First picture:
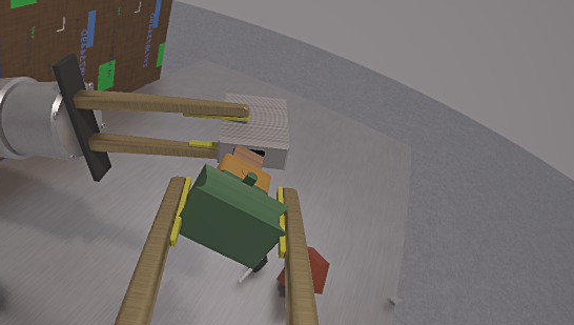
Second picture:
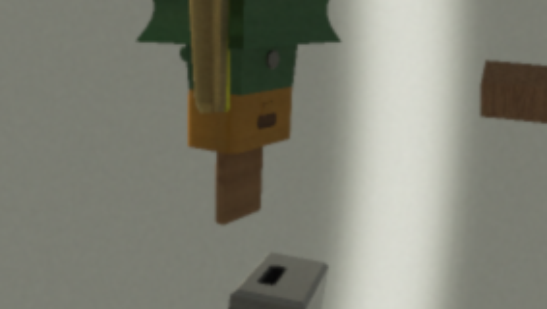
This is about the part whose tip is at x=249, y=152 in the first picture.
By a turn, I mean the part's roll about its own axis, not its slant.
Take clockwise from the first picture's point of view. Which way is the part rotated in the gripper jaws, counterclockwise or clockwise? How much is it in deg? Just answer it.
clockwise, 22°
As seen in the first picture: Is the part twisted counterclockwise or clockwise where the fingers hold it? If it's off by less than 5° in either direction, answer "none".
clockwise
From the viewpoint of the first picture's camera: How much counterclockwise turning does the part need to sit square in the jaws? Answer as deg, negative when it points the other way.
22
